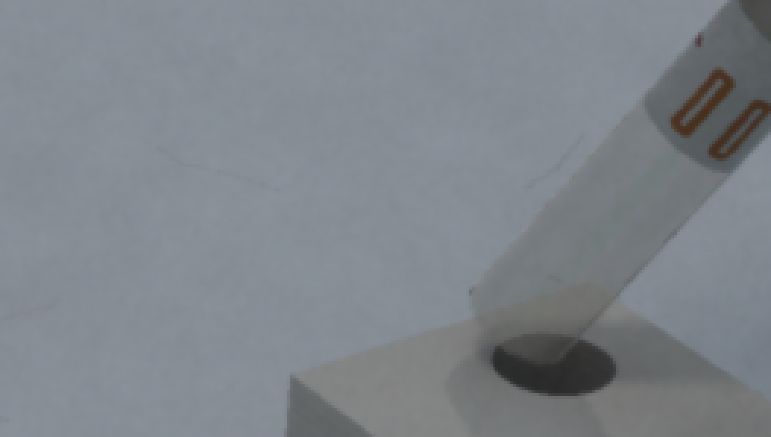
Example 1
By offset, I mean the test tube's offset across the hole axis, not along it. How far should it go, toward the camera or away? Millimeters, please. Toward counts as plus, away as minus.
+1.9 mm
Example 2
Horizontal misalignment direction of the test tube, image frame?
left
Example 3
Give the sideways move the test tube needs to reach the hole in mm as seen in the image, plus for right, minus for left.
+5.8 mm
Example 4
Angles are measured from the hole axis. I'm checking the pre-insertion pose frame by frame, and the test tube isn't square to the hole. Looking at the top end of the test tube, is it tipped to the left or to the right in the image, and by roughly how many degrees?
To the right, about 32°
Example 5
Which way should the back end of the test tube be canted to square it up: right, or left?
It should be canted left.
